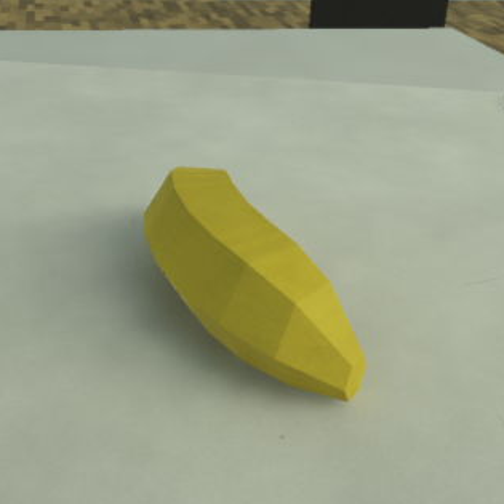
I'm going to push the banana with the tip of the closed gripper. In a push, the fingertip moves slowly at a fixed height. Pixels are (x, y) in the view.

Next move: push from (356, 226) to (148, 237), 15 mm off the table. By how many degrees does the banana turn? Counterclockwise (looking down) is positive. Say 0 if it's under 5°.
41
